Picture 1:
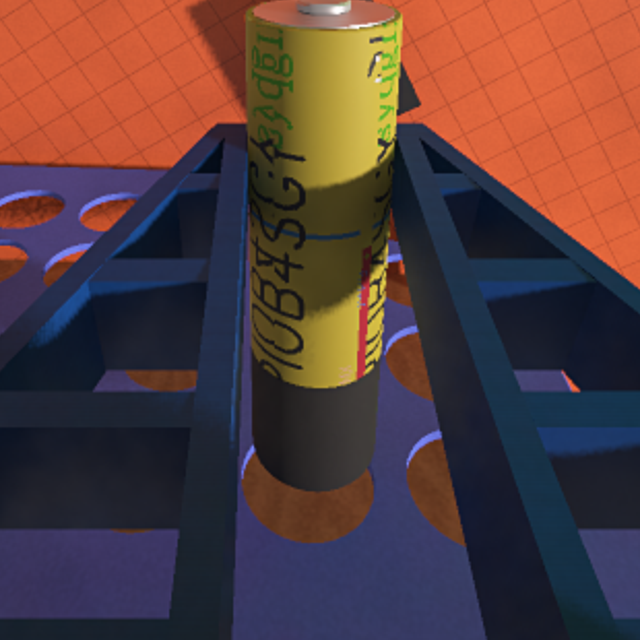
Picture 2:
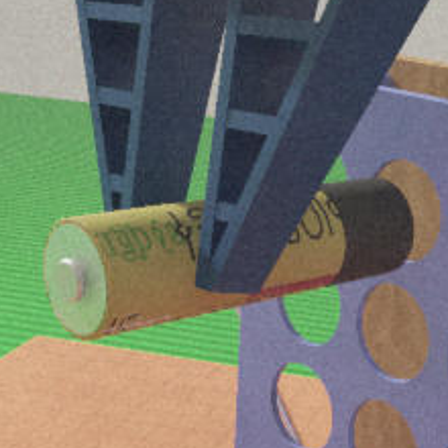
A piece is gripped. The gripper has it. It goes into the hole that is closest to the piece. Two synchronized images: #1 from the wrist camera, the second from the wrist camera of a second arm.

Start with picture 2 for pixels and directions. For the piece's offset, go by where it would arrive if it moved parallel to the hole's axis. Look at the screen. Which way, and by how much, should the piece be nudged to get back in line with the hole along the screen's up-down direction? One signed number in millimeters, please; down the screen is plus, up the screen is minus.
-1.9 mm
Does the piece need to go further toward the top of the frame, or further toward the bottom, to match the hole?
Further toward the top
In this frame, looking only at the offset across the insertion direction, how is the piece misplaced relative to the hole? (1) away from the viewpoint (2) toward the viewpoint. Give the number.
1
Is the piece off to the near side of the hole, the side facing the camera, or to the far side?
far
